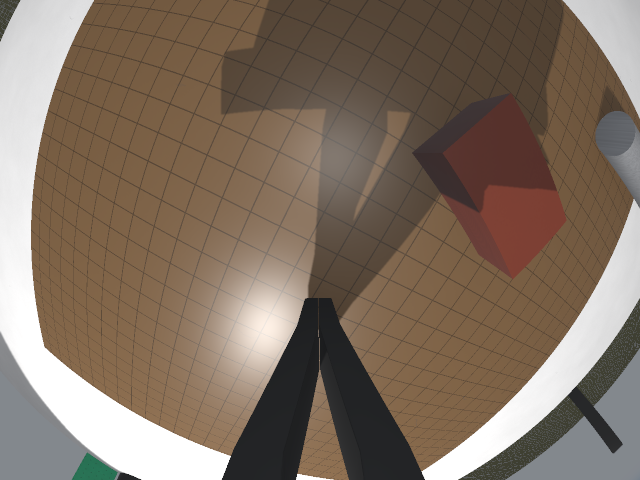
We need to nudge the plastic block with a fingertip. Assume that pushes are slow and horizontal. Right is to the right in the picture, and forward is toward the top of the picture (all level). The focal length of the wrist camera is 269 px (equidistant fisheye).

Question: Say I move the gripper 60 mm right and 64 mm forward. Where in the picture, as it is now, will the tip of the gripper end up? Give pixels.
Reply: (478, 163)

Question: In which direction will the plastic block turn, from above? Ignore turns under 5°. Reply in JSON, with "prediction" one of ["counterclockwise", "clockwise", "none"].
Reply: {"prediction": "clockwise"}

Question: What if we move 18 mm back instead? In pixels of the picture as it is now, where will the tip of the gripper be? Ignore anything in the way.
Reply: (318, 353)

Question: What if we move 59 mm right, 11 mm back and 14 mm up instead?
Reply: (459, 351)

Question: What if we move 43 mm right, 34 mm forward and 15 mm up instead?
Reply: (449, 255)
